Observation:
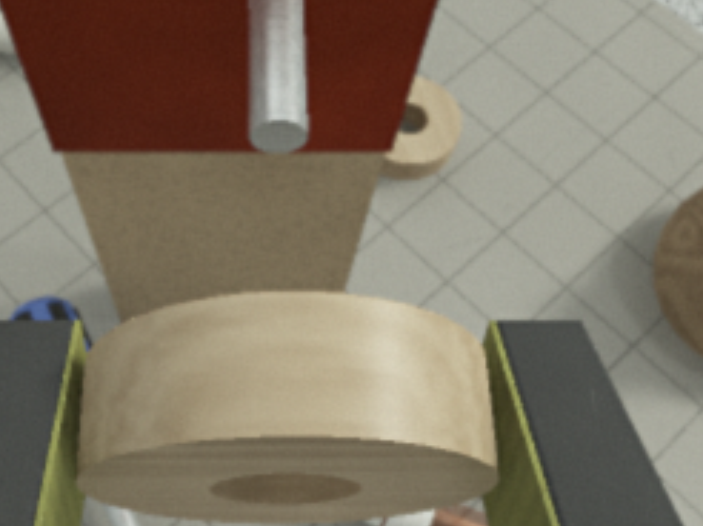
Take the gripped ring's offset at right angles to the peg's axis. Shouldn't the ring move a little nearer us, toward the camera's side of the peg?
No
